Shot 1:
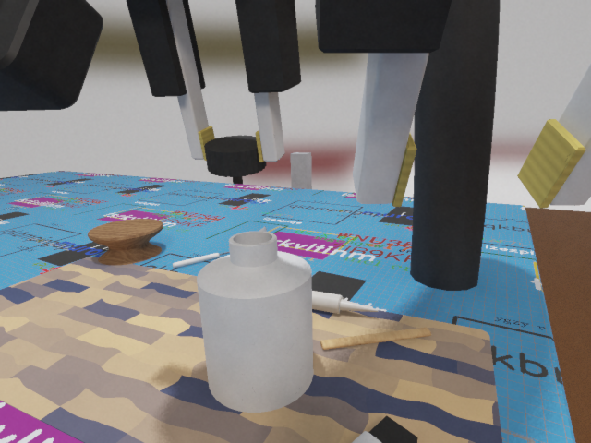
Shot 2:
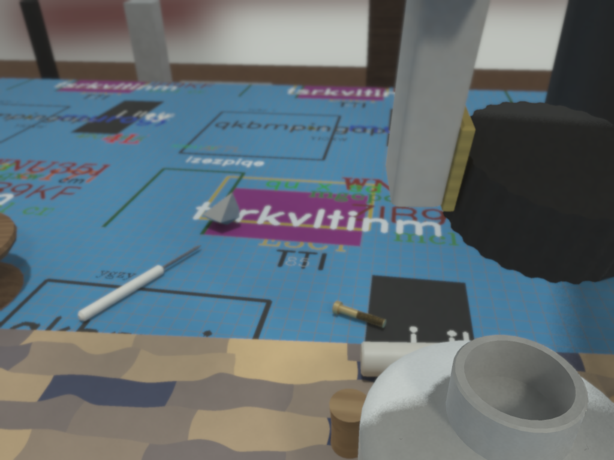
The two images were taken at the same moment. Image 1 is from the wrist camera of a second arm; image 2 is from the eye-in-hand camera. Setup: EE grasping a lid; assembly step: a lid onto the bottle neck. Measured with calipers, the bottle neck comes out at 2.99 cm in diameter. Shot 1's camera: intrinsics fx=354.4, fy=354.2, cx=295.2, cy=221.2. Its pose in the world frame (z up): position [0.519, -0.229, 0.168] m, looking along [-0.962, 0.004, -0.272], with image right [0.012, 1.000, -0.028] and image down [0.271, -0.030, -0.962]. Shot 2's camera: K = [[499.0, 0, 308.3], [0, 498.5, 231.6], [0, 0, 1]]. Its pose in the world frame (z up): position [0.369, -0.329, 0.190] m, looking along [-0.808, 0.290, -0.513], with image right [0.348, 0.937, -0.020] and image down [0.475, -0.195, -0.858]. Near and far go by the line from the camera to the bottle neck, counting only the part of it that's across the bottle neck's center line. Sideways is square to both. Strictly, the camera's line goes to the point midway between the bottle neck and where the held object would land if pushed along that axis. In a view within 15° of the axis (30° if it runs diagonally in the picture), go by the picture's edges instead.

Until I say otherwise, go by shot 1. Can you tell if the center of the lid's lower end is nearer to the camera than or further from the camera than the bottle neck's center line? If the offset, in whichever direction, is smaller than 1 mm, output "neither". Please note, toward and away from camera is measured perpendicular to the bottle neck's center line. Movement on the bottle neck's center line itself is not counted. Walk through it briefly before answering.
Shot 1: bottom at [237, 166], bottle neck at [252, 237]
Shot 2: bottom at [532, 214], bottle neck at [518, 376]
Let g be the gap along the axis, d the offset away from shot 1's camera, and s the offset to the right in shot 1
s ≈ -6.4 mm
In shot 1 it looks 43.0 mm out along the axis: 0.95 g + 0.31 d = 43.0
In shot 2 it looks -4.9 mm across the axis (right is positive): -0.85 d + 0.53 s = -4.9
Solving: g = 44.7 mm, d = 1.8 mm
=> Further

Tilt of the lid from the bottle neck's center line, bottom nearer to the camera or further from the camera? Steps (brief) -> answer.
If it were straight, the lid would be seen about 83° from end-on
It's seen about 70° from end-on
Its back end leans 83 - 70 = 13° nearer to the camera, so its bottom points further from the camera
=> Further

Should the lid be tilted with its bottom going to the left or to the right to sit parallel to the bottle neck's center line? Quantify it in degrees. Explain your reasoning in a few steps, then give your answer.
Bottom at [237, 166]
10 mm back along its center line: [235, 149]
If it were straight, that would be at [236, 149]
The difference has a component of 0.5 px to the left
At about 1.73 px/mm, that's 0.5 / 1.73 = 0.3 mm
Its back end leans asin(0.3 / 10) = 2° that way, so its bottom points to the right
=> Left, 2 deg

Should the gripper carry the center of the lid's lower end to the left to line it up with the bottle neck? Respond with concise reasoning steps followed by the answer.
Bottom at [237, 166], bottle neck at [252, 237]
Gap along the axis ≈ 44.7 mm
Pushed straight on, it lands at [242, 237]
Its miss has a component of 10.3 px to the left
Scale that way ≈ 1.61 px/mm
Offset = 10.3 / 1.61 = 6.4 mm
=> No
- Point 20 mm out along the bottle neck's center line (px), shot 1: [250, 206]
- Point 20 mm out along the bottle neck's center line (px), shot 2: [536, 310]
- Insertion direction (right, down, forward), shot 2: [0.02, 0.86, 0.51]
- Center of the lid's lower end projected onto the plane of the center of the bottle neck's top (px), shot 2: [492, 381]
